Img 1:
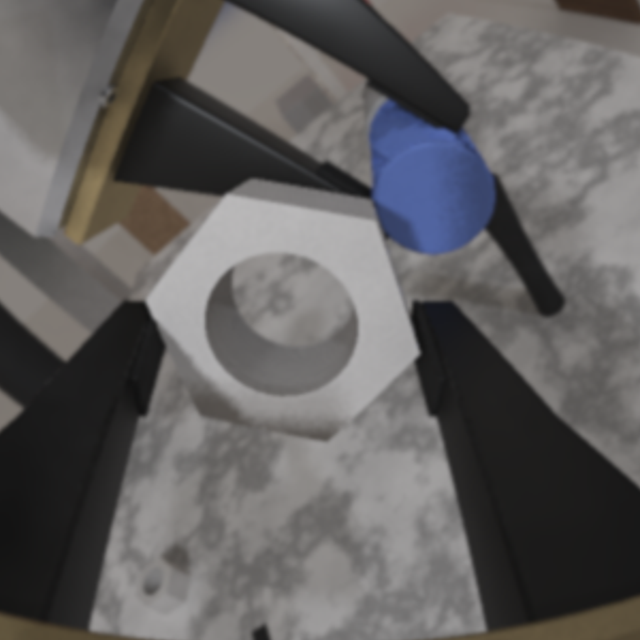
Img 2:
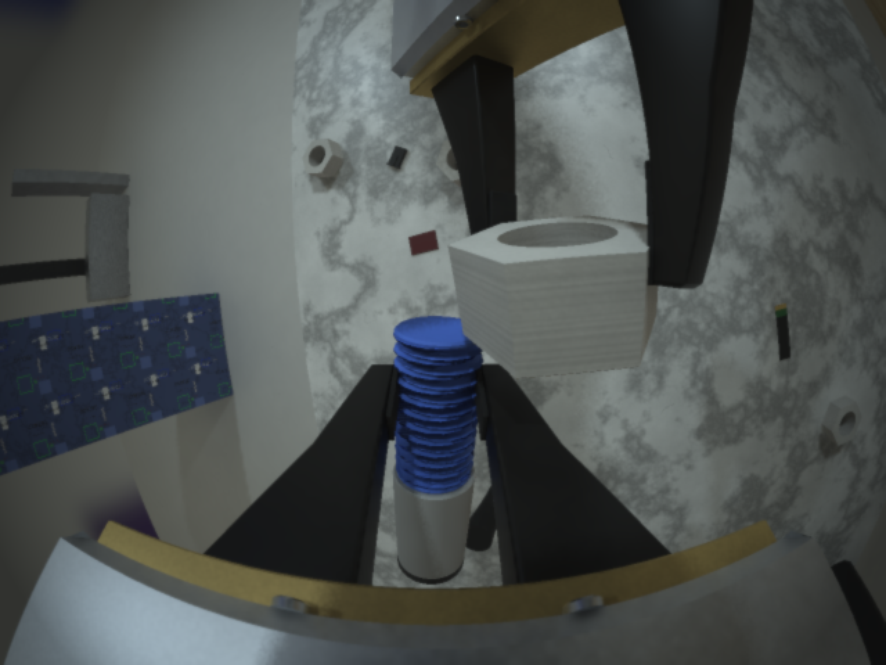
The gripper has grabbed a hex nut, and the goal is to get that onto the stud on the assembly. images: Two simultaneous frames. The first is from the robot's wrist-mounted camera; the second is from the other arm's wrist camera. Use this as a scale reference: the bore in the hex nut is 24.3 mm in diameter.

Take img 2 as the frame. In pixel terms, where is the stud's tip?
[439, 327]
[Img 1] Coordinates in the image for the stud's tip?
[435, 201]
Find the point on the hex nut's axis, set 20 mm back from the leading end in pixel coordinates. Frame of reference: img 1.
[280, 327]
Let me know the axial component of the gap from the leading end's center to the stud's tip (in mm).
6.2 mm
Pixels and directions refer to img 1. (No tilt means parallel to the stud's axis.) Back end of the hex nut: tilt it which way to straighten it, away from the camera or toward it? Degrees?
Away from the camera, 13.9°
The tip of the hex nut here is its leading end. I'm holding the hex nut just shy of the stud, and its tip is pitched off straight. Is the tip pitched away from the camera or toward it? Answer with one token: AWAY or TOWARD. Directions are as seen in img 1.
AWAY
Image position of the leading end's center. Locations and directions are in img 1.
[294, 287]
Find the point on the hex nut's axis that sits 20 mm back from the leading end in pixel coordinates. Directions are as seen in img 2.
[557, 234]
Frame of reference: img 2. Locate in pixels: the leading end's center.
[563, 325]
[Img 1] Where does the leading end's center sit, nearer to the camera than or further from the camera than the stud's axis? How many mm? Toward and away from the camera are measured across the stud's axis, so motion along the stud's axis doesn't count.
further, 14.9 mm
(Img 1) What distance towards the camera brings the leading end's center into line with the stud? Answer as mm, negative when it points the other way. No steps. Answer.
+14.9
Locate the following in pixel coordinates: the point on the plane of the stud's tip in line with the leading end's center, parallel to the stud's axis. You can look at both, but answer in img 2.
[559, 352]
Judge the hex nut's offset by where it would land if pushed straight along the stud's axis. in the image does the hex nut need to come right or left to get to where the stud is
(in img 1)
right
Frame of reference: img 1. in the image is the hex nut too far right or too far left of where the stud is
too far left
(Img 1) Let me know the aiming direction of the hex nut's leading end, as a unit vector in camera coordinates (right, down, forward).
[0.12, -0.23, 0.97]
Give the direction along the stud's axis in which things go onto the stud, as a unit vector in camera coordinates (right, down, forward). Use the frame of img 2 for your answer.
[-0.03, 0.94, 0.33]
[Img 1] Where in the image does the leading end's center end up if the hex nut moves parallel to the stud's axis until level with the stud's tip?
[298, 271]
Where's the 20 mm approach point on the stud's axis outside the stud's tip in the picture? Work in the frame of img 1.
[451, 252]
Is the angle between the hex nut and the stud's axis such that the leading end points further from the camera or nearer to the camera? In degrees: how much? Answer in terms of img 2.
further, 8.9°
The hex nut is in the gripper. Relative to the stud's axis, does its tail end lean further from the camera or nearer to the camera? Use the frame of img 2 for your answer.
nearer
